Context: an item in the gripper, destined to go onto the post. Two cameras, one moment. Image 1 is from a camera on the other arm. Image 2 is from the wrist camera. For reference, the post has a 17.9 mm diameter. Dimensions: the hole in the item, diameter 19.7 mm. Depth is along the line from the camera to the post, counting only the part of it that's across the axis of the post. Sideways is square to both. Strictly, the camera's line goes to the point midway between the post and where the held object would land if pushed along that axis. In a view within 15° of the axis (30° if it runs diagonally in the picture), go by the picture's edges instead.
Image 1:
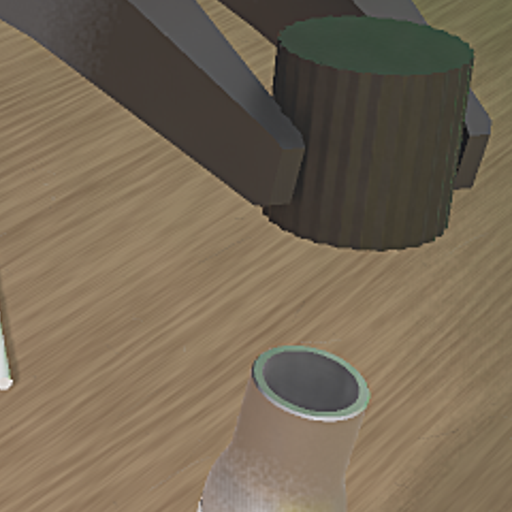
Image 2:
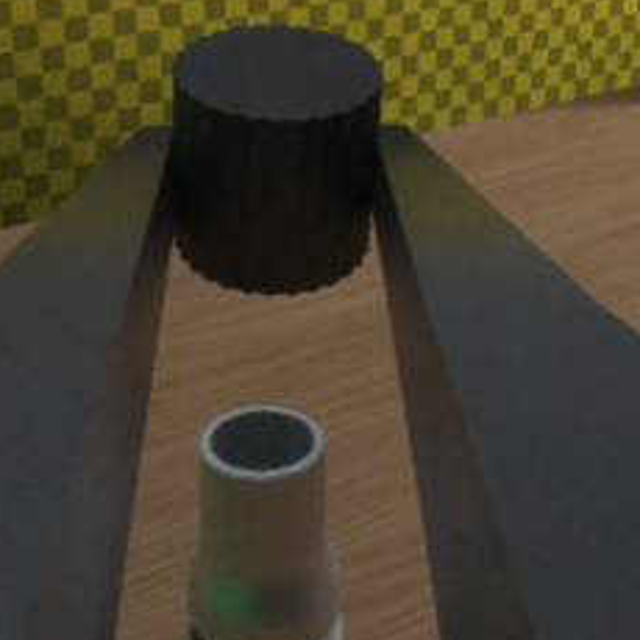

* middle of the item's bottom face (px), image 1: (353, 212)
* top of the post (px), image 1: (310, 380)
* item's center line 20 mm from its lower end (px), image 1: (370, 77)
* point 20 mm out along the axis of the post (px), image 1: (343, 272)
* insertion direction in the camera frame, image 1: [-0.10, 0.83, 0.55]
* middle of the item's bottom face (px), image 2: (271, 236)
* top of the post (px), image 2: (262, 439)
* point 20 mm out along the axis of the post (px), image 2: (260, 311)
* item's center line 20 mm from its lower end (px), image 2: (277, 102)
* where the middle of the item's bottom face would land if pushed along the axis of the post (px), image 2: (273, 438)
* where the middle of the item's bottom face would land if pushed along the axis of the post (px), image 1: (302, 383)
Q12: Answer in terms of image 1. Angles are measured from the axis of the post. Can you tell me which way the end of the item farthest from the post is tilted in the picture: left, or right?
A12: Left
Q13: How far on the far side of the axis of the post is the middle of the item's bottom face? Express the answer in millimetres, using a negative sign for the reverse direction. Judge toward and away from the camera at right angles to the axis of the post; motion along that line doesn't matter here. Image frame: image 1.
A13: -1.3
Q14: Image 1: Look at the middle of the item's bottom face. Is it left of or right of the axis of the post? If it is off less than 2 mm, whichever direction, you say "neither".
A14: neither
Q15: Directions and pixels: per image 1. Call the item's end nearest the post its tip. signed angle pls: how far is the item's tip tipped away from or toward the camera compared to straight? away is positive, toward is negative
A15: -7°
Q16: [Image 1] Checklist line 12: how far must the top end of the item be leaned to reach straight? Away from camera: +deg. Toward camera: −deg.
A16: -7°
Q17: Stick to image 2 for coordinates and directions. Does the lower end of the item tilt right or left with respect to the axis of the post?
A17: left
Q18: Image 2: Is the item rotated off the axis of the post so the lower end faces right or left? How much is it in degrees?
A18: left, 2°
